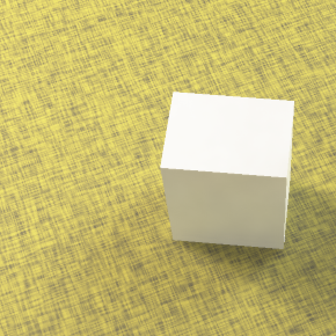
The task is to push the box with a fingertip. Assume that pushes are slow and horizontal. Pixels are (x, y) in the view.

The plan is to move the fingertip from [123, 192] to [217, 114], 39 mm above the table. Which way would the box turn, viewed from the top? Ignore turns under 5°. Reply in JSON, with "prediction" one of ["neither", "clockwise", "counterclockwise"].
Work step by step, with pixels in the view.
In the view, it goes mostly right.
The center of mass is at [230, 173].
The push's line passes above the center of mass.
Pushing right, above the center of mass, turns it clockwise.
Answer: {"prediction": "clockwise"}
